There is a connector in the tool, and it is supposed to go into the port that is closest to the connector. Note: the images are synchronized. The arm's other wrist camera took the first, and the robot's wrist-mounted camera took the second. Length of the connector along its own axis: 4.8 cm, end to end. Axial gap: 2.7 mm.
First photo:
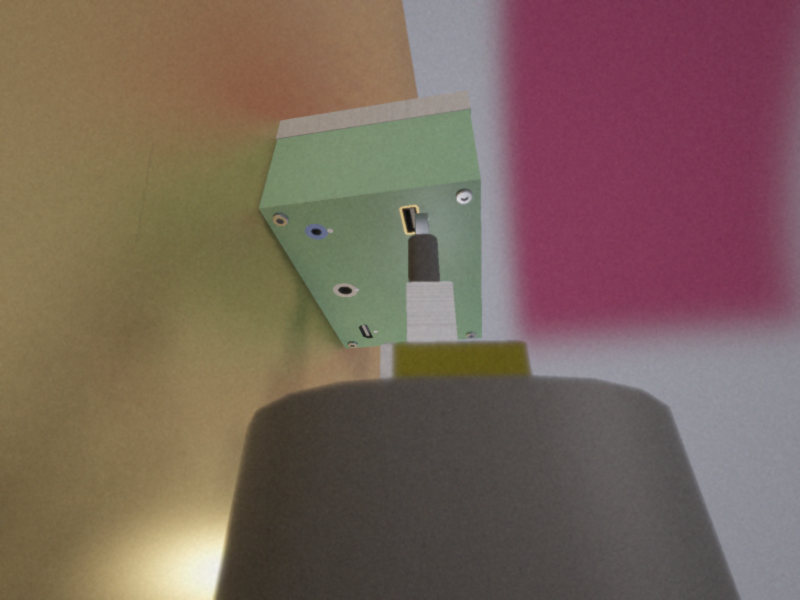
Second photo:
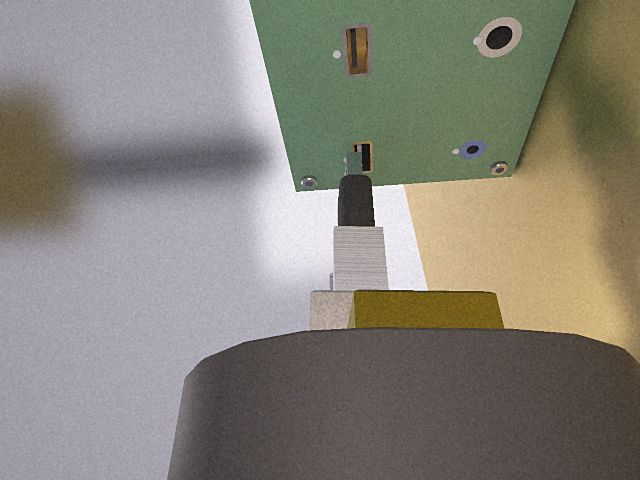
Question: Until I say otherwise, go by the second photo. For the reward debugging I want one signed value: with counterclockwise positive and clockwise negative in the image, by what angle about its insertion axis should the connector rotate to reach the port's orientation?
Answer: 8°
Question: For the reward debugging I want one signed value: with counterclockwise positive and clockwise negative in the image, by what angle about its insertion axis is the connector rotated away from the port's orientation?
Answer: -8°
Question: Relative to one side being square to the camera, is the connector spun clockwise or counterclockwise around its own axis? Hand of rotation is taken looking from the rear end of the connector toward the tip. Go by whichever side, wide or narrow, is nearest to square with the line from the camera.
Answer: Clockwise
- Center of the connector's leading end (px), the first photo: (421, 225)
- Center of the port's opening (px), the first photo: (411, 220)
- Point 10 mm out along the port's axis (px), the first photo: (411, 241)
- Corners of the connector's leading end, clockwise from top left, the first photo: (414, 212), (428, 212), (427, 236), (414, 237)
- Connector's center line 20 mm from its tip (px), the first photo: (423, 271)
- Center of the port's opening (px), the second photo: (362, 158)
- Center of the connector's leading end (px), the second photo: (352, 164)
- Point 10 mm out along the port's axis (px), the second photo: (364, 181)
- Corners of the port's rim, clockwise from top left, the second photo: (354, 144), (369, 143), (370, 170), (355, 171)
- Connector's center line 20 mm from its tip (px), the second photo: (354, 214)
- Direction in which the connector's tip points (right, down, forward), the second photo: [0.00, -0.83, 0.55]
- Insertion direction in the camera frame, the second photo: [0.00, -0.83, 0.55]
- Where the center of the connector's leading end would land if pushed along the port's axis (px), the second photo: (352, 158)
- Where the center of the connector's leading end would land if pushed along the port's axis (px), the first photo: (421, 219)
